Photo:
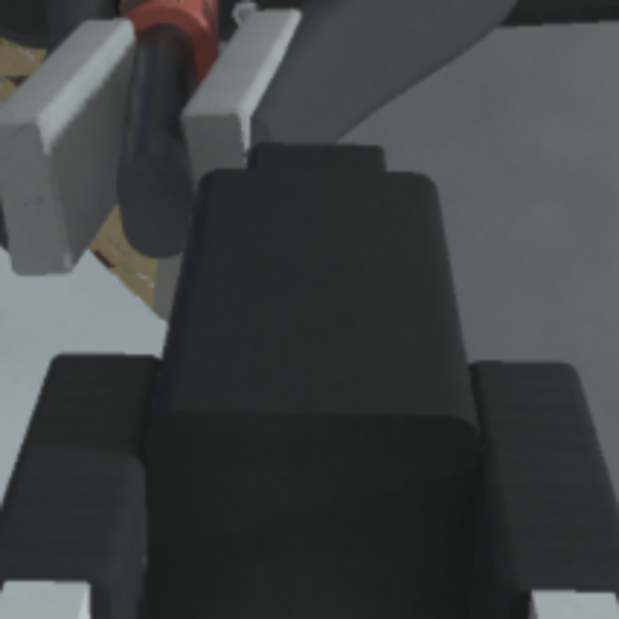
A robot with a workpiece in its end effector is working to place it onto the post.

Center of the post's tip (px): (156, 207)
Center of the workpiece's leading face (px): (316, 222)
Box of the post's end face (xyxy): [116, 153, 196, 258]
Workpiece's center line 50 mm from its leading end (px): (310, 574)
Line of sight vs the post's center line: 24°
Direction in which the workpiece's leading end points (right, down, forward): [0.01, -0.37, 0.93]
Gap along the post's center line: 3.1 mm
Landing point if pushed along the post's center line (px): (314, 209)
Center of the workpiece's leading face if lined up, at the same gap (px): (155, 220)
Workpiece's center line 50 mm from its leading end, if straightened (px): (377, 569)
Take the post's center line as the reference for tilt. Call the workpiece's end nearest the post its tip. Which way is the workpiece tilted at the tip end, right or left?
Right
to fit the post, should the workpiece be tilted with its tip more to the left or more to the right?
left
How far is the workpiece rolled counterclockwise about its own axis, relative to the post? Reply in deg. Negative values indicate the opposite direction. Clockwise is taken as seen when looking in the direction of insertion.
-7
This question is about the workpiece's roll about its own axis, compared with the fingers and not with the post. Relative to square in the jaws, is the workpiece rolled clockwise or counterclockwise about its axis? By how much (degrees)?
0°
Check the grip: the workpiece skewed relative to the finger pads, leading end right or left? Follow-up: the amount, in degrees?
0°
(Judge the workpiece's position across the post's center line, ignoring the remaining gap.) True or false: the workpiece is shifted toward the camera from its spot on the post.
False
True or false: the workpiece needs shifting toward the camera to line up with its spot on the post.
True
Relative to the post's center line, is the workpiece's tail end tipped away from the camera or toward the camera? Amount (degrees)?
0°
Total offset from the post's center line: 14.5 mm
